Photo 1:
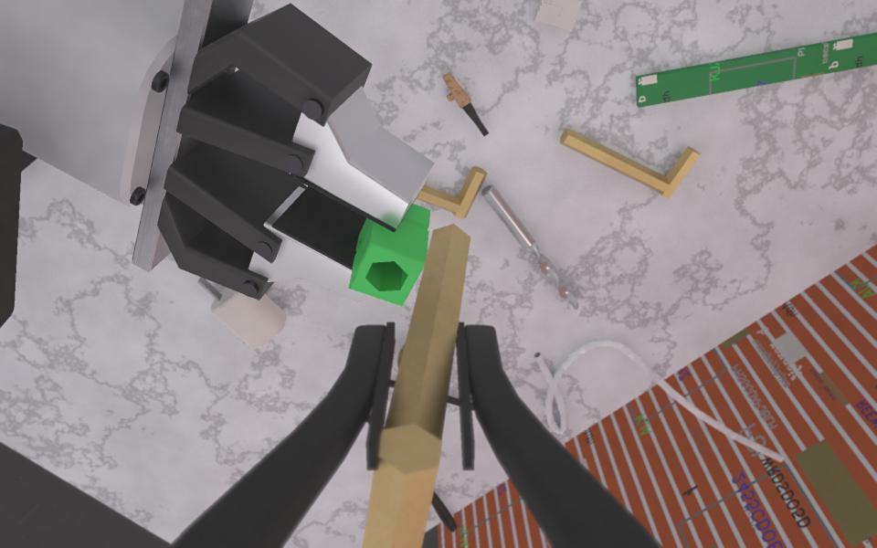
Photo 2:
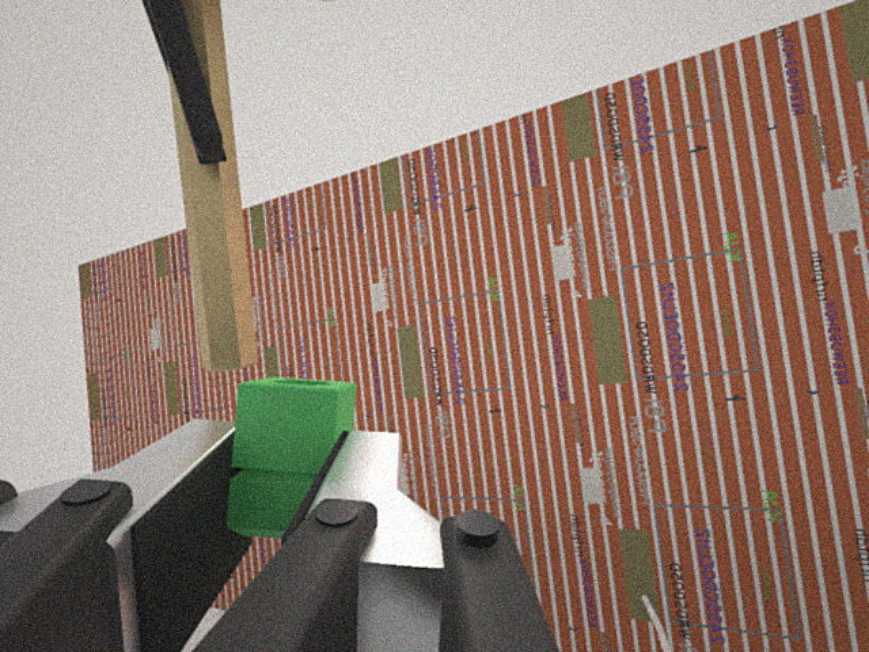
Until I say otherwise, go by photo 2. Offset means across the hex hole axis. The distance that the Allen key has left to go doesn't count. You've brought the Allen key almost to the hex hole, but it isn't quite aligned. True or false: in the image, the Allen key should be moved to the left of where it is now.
False

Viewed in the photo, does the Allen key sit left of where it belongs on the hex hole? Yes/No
Yes

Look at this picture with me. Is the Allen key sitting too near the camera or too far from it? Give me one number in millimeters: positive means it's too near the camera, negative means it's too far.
-14.8 mm

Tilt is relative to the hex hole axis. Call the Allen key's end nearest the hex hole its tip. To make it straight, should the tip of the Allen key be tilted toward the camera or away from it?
The tip should be tilted 4° toward the camera.

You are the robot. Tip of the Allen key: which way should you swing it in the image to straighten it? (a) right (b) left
b
